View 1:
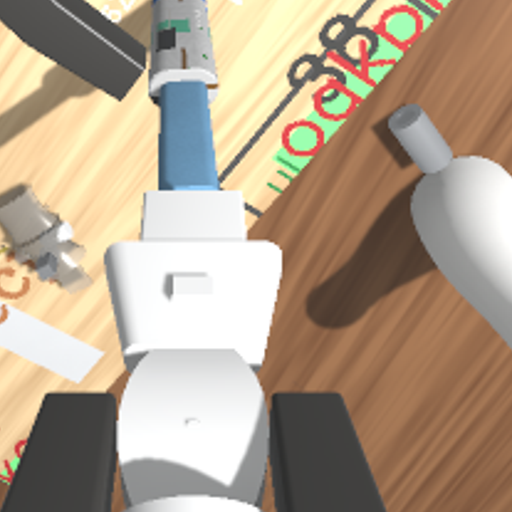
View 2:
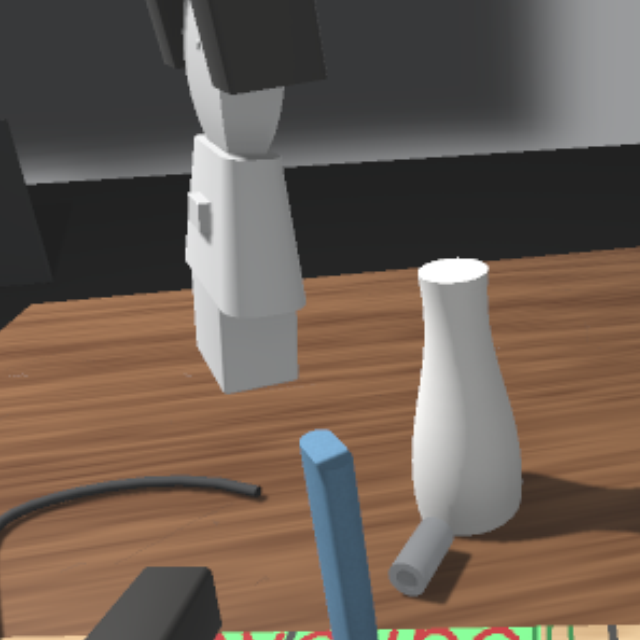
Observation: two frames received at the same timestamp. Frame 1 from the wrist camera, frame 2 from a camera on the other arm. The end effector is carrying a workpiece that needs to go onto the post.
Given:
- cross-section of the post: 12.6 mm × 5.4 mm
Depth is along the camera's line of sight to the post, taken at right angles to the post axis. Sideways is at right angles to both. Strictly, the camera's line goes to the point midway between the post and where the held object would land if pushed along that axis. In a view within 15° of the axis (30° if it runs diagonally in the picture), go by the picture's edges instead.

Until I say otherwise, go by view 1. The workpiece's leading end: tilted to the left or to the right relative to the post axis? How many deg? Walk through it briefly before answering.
Leading end at [193, 211]
50 mm back along its center line: [193, 496]
If it were straight, that would be at [208, 464]
The difference has a component of 16.6 px to the left
At about 8.74 px/mm, that's 16.6 / 8.74 = 1.9 mm
Its rear end leans asin(1.9 / 50) = 2° that way, so its leading end points to the right
Answer: right, 2°
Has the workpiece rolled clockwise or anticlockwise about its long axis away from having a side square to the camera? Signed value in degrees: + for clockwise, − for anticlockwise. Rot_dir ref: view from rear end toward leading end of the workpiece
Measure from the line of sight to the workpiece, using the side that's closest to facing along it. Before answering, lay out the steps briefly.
Across its leading end, its midline runs from [144, 211] to [241, 211]
Square to the camera, that would run from [144, 211] to [241, 211]
So it's rolled about 0°
Answer: 0
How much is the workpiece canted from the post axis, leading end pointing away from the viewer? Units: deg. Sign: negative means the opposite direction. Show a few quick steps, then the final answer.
If it were straight, the workpiece would be seen about 34° from end-on
It's seen about 41° from end-on
Its rear end leans 41 - 34 = 7° away from the viewer, so its leading end points toward the viewer
Answer: -7
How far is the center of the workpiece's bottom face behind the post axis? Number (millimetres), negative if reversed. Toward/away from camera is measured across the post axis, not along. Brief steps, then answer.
View 1: leading end at [193, 211], post at [188, 197]
View 2: leading end at [246, 362], post at [325, 449]
Let g be the gap along the axis, d the offset away from view 1's camera, and s the offset to the right in view 1
s ≈ 0.7 mm
In view 1 it looks 2.5 mm out along the axis: 0.55 g + 0.84 d = 2.5
In view 2 it looks 14.3 mm out along the axis: 0.84 g + 0.16 d + 0.52 s = 14.3
Solving: g = 18.3 mm, d = -9.0 mm
Answer: -9.0
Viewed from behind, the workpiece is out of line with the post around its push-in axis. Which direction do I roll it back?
Counterclockwise
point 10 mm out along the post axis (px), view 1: [190, 226]
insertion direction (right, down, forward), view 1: [-0.03, -0.41, 0.91]
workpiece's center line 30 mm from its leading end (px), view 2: [236, 153]
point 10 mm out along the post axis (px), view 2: [316, 394]
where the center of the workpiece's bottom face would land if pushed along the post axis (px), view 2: [266, 469]
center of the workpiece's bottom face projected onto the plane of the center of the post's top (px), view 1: [190, 158]
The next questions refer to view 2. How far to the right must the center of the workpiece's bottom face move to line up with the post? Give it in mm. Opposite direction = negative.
8.9
